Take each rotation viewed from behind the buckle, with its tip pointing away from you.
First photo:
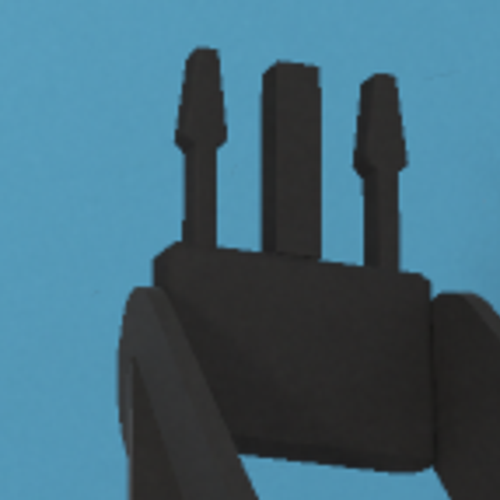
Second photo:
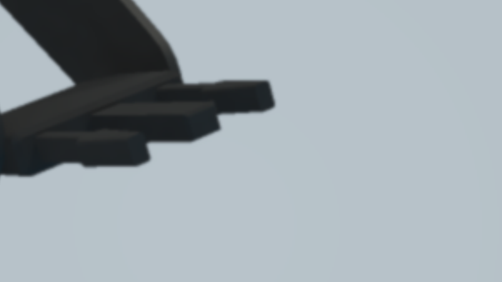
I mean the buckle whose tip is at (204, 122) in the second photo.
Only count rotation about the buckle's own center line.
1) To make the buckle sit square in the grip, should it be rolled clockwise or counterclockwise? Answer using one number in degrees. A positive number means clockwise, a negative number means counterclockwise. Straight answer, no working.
-6.4
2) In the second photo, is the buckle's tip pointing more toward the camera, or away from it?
toward
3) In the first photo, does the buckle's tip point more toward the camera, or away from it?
away
